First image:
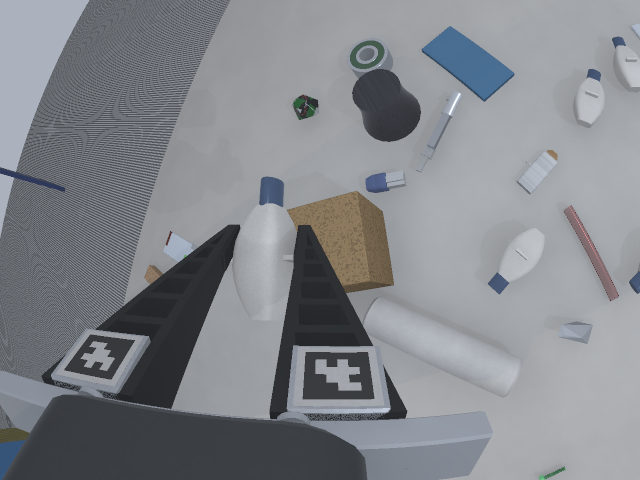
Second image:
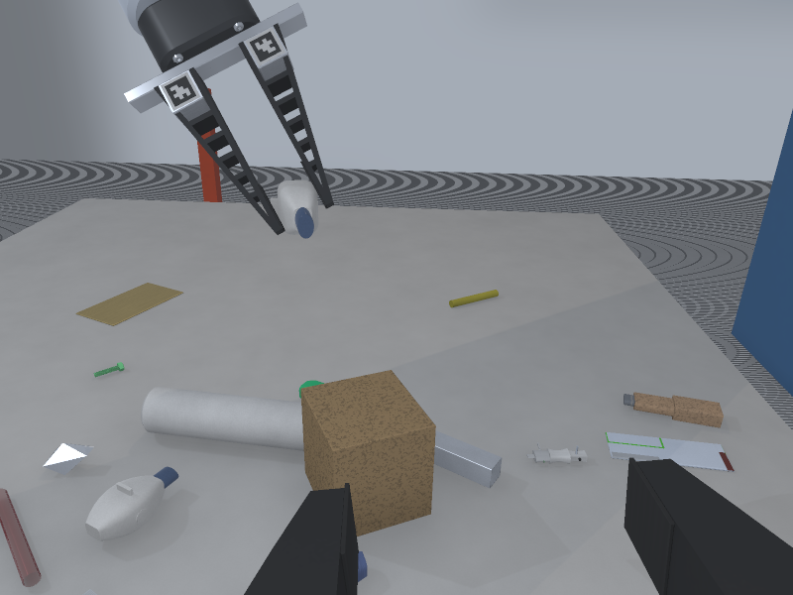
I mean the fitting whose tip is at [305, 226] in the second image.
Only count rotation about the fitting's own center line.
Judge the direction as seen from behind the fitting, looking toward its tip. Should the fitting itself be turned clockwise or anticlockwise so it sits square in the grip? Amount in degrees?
clockwise, 26°

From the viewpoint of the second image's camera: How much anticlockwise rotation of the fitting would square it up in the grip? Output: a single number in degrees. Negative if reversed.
26
